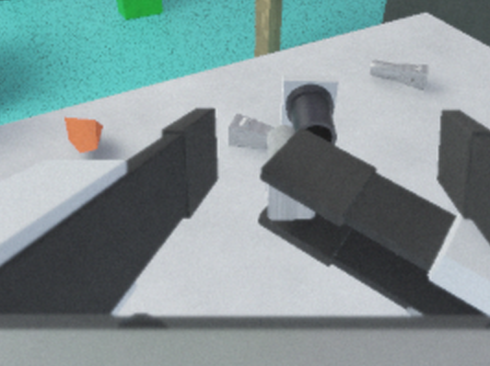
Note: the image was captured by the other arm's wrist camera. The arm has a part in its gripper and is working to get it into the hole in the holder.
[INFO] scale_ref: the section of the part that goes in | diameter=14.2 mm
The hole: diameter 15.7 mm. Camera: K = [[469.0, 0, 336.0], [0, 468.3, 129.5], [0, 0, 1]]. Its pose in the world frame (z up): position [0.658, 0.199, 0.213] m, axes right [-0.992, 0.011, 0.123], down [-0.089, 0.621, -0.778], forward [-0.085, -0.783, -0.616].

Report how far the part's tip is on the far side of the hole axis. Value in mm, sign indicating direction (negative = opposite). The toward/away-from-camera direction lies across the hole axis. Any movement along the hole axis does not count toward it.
-7.4

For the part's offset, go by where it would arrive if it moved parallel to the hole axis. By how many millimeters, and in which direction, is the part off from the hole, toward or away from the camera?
7.4 mm toward the camera

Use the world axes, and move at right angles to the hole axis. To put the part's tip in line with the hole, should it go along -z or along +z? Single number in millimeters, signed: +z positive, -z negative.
-4.7

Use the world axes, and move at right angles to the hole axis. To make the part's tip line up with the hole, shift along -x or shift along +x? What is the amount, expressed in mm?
15.6 mm -x

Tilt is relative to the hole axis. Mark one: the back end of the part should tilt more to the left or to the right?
left

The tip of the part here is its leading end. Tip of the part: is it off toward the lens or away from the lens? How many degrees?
Away from the lens, 11°

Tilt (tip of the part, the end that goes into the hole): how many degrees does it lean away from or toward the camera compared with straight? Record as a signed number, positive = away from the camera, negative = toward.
11°

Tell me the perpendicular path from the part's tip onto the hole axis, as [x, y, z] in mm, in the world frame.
[-15.6, -2.2, -4.7]

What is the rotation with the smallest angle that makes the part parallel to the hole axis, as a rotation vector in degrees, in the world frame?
[-12, -2, 0]

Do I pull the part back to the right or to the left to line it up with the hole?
right

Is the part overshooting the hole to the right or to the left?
left

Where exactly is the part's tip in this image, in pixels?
(282, 136)

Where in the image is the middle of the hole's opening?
(315, 139)

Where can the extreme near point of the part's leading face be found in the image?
(280, 125)

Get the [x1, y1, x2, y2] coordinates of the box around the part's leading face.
[270, 125, 295, 147]

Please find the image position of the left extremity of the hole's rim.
(299, 141)

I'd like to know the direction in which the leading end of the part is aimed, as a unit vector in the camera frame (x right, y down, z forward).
[-0.17, -0.46, 0.87]

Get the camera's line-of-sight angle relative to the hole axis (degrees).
41

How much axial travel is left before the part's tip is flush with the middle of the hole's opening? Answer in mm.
3.6 mm

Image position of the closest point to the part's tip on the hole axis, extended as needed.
(316, 144)

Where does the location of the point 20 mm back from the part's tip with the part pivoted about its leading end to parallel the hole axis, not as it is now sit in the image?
(285, 167)

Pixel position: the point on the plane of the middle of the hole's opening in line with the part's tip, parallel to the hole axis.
(282, 131)
